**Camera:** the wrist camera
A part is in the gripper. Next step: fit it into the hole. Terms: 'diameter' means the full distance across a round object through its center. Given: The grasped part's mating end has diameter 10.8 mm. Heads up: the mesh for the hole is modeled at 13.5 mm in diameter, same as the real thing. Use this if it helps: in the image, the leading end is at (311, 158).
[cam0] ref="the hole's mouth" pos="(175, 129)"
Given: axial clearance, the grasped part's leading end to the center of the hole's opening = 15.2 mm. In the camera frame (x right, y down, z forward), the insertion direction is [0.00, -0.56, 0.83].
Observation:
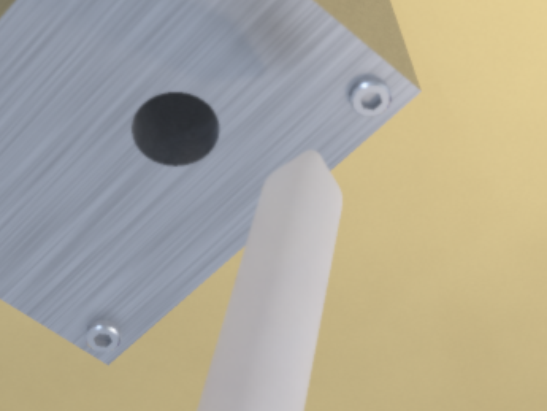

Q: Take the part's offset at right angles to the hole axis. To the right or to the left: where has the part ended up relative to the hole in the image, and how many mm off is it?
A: To the right, 19.5 mm
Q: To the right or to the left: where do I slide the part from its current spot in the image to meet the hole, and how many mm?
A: To the left, 19.5 mm
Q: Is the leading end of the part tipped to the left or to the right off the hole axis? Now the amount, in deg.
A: right, 13°
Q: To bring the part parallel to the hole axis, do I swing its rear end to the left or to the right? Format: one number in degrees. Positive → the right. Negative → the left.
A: +13
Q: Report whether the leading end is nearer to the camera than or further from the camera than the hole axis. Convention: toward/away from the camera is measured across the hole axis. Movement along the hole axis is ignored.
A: nearer
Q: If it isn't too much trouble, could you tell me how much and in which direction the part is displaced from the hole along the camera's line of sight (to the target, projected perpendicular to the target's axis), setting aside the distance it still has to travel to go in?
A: 3.2 mm toward the camera
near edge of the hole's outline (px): (171, 92)
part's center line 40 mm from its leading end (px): (264, 354)
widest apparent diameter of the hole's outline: 88 px
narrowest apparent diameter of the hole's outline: 74 px
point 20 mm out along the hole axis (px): (174, 207)
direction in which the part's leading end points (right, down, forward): [0.22, -0.54, 0.81]
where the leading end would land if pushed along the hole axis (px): (302, 102)
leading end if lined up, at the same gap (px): (174, 187)
